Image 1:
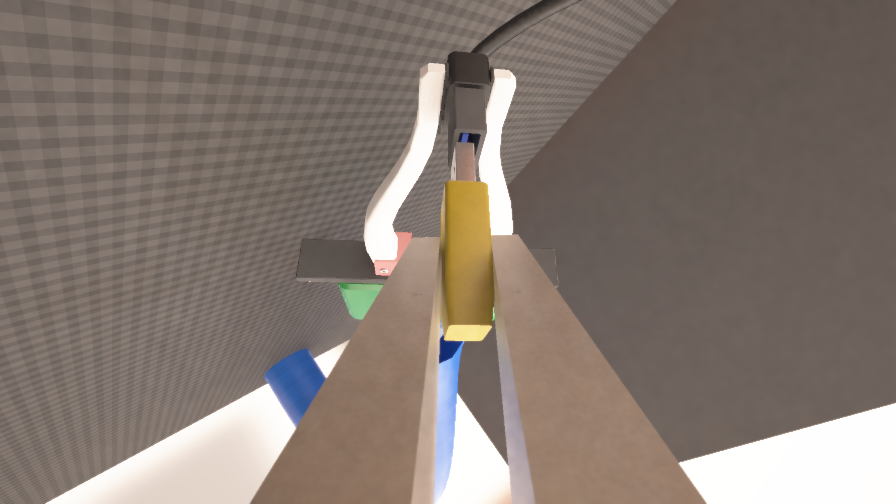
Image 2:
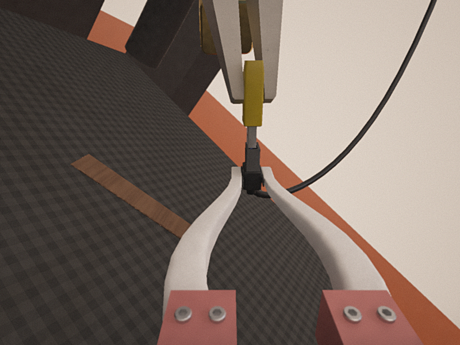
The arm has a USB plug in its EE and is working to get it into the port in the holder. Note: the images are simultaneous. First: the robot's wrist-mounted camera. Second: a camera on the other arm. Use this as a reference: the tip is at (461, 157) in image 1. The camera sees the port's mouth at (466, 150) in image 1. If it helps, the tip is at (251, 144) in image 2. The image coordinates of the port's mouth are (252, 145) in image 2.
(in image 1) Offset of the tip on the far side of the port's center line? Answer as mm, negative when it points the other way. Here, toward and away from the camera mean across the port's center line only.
1.6
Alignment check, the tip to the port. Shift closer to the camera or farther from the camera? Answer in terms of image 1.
Closer
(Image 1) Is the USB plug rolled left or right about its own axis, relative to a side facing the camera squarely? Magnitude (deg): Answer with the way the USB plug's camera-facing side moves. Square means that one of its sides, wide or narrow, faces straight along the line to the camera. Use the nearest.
7.9 degrees right
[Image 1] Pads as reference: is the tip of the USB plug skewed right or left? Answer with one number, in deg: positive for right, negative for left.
0.0
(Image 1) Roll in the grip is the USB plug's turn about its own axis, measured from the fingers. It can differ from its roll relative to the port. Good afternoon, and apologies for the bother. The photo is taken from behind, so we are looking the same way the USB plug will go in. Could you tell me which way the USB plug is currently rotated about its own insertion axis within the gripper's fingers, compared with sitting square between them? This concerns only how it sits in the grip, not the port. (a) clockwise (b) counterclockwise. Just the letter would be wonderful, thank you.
a
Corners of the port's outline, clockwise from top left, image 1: (459, 132), (481, 133), (472, 166), (453, 165)
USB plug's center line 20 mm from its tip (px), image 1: (463, 228)
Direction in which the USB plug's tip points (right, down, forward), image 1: [-0.01, -0.90, 0.43]
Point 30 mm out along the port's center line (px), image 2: (254, 91)
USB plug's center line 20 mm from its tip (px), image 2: (252, 109)
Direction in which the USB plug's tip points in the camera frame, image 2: [0.00, 0.93, 0.37]
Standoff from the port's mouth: 0.9 mm
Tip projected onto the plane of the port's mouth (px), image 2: (251, 146)
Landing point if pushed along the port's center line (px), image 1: (461, 154)
